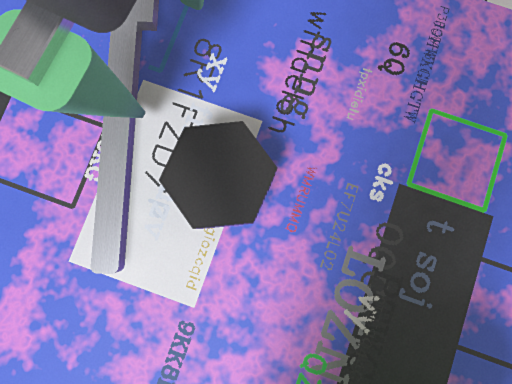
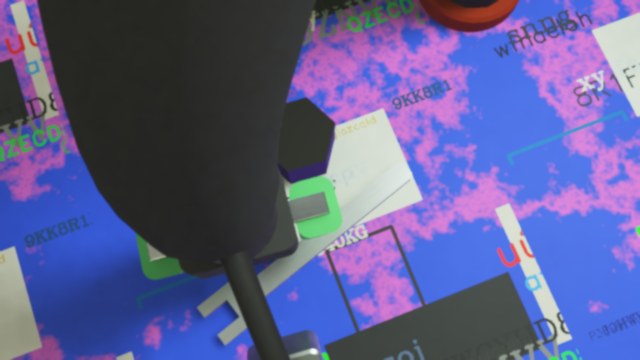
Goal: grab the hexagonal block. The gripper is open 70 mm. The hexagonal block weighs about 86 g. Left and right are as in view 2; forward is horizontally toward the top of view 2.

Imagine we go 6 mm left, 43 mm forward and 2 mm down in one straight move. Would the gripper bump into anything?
Yes
